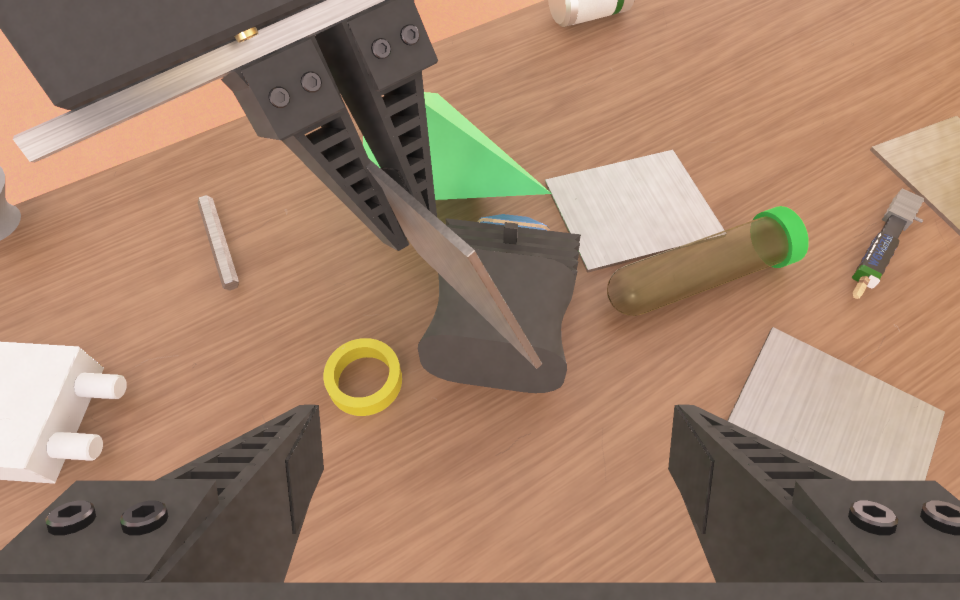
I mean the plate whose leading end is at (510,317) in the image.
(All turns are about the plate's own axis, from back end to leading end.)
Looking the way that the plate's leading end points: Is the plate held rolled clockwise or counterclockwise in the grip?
clockwise
